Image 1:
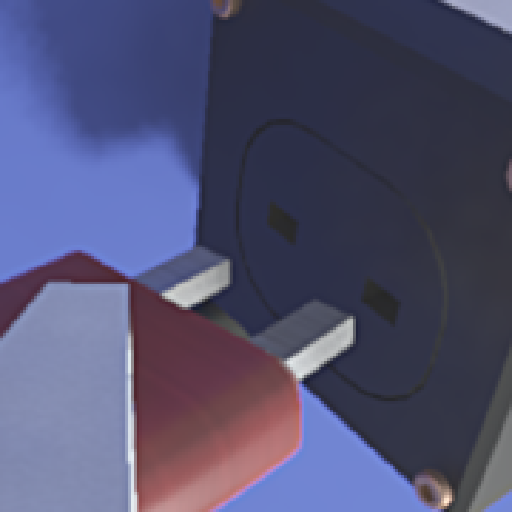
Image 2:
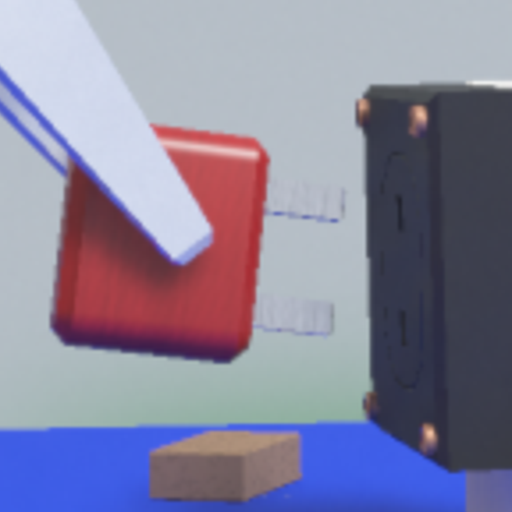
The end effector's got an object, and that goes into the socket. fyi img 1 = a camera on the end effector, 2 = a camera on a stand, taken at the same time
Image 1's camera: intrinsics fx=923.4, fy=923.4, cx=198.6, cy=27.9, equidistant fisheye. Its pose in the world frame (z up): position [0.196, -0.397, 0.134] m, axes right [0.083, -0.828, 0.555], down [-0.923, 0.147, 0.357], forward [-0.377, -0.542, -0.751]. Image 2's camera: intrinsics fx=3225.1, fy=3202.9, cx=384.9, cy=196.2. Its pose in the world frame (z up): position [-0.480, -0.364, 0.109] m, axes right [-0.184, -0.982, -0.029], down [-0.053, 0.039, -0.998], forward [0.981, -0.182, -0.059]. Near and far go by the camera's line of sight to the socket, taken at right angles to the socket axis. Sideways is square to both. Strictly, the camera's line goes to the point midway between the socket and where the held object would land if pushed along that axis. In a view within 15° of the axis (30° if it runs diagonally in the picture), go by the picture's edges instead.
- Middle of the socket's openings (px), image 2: (401, 270)

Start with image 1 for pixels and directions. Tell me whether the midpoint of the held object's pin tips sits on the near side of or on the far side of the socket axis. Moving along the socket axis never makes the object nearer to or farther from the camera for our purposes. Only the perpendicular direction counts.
Near side

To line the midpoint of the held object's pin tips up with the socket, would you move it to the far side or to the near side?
Far side

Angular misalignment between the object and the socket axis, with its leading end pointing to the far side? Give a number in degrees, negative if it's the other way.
7

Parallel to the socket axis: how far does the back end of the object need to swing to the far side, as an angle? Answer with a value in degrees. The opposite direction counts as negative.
7
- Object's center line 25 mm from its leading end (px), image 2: (207, 246)
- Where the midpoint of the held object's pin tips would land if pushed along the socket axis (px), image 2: (400, 259)

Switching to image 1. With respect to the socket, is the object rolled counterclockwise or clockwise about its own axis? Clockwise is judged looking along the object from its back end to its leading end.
Counterclockwise

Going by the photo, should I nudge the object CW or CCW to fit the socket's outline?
Nudge it 10° CW.
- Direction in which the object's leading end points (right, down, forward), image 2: [0.97, 0.12, 0.20]
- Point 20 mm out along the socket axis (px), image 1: (215, 305)
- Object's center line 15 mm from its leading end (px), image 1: (190, 336)
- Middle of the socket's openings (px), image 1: (329, 260)
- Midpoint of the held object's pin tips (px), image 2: (337, 262)
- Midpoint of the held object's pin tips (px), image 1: (272, 290)

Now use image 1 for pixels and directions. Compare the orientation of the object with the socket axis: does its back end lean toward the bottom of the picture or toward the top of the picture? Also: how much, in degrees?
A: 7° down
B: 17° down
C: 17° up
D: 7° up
A
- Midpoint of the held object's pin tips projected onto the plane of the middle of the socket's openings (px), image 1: (339, 263)
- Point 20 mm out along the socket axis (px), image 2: (297, 275)
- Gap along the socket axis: 12.2 mm
